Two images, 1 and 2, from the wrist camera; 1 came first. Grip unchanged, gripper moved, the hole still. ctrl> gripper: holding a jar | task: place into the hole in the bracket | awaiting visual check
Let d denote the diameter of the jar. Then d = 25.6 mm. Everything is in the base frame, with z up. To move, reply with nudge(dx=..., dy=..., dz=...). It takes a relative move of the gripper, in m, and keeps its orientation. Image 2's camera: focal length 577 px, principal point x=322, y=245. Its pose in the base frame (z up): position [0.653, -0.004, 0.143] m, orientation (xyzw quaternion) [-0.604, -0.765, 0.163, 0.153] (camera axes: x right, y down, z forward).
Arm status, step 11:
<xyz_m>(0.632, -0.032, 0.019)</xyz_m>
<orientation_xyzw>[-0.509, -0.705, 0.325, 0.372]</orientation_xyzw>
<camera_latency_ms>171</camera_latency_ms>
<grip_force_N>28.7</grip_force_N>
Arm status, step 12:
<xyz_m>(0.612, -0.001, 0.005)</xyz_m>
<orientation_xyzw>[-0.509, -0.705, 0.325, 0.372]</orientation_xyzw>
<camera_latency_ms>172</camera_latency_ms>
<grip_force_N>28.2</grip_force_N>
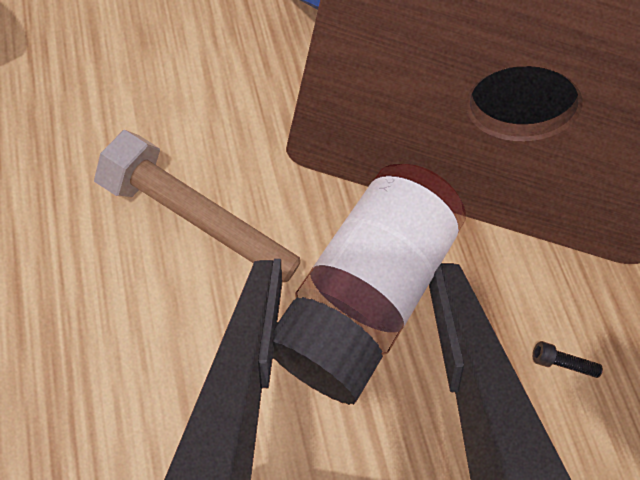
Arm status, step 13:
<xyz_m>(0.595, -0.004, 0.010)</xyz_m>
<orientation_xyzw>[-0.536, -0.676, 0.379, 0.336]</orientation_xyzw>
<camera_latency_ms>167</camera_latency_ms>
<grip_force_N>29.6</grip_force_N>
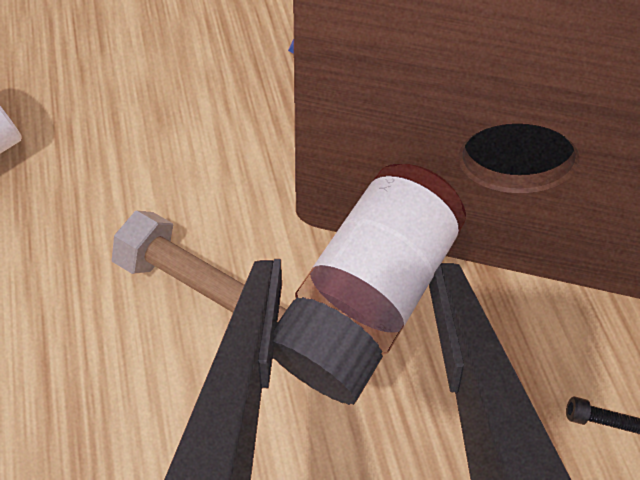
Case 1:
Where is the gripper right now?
(0.595, -0.004, 0.010)
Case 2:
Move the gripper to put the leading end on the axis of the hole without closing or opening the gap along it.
nudge(dx=0.000, dy=0.021, dz=0.008)
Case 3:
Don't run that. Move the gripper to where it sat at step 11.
nudge(dx=0.037, dy=-0.028, dz=0.009)
